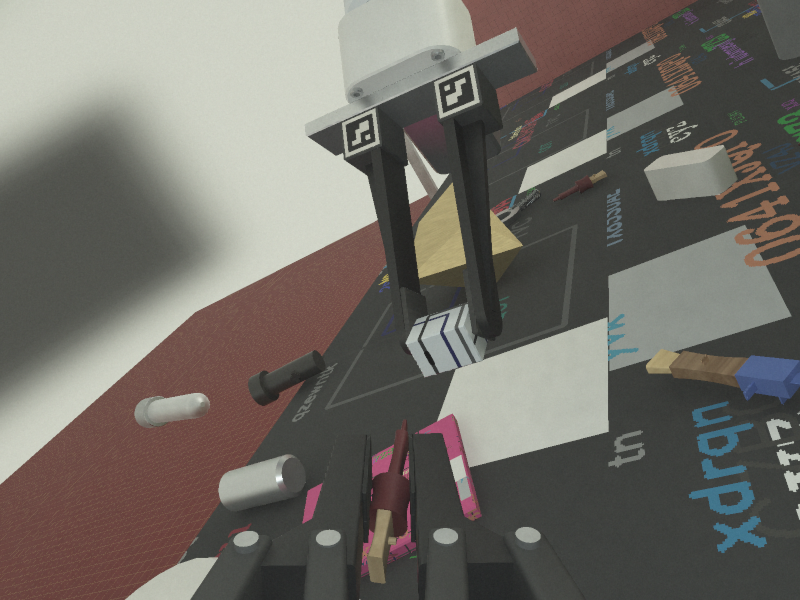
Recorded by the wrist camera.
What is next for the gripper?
Tilt the gripped piece's back end 7.3° left and 8.7° towards the camera, pivoting on its tip. Roll it 27.2° counterclockwise, as seen from its back end. Shift the gripped piece 5.2 mm away from the camera. Then slide it straight in.
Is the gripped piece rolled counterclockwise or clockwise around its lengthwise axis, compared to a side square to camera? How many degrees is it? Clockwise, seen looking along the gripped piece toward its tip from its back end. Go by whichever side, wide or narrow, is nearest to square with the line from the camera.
counterclockwise, 9.9°
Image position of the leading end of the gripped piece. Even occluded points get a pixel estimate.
[405, 424]
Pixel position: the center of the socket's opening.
[429, 358]
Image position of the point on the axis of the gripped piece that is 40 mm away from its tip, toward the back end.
[377, 566]
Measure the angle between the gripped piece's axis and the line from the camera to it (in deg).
51.2°
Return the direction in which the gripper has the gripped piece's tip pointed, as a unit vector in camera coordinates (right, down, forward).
[0.17, -0.63, 0.76]
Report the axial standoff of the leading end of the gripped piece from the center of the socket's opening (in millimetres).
39.6 mm
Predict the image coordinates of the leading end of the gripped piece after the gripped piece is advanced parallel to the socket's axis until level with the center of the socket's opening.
[434, 346]
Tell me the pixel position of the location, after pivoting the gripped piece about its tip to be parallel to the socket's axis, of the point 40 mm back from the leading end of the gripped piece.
[360, 543]
